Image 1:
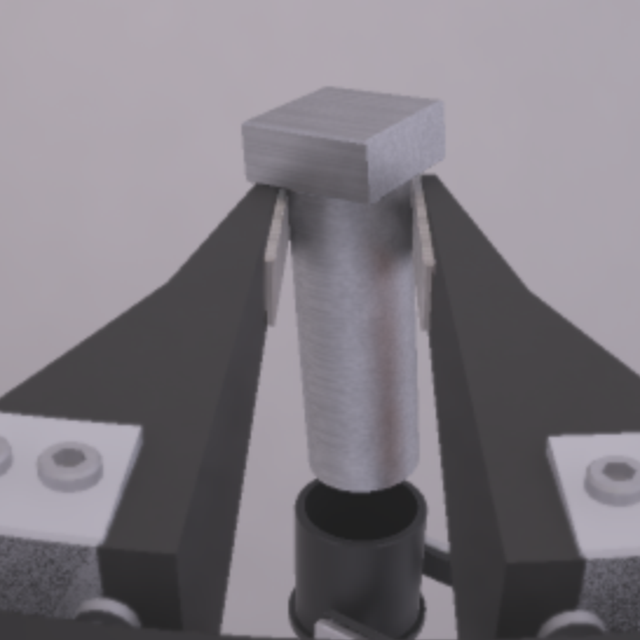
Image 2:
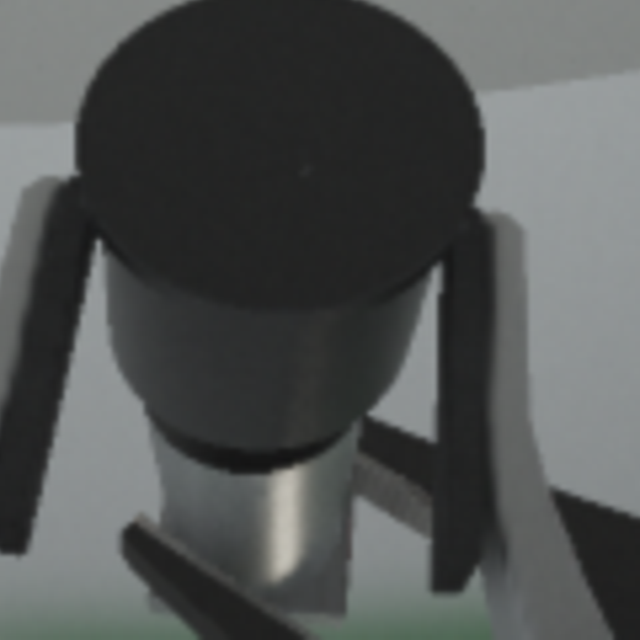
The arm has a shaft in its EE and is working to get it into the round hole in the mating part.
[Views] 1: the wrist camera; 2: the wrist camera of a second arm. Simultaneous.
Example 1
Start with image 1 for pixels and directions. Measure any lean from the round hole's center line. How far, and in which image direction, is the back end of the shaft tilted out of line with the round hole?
4.3° to the left
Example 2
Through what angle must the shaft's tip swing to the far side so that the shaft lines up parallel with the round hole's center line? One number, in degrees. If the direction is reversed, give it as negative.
-0.4
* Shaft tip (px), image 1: x=364, y=458
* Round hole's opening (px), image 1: x=361, y=505
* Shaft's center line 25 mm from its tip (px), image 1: x=358, y=350
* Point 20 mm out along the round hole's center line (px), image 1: x=364, y=425
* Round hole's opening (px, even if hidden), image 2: x=260, y=320
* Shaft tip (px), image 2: x=254, y=374
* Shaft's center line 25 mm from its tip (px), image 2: x=255, y=448
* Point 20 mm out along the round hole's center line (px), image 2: x=250, y=401
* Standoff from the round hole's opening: 0.012 m
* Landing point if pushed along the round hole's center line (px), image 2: x=260, y=322
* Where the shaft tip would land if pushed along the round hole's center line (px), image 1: x=362, y=505
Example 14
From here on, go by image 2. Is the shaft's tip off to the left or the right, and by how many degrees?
The left, 2.6°
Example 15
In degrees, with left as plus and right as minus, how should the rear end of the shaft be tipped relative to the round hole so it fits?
+2.6°
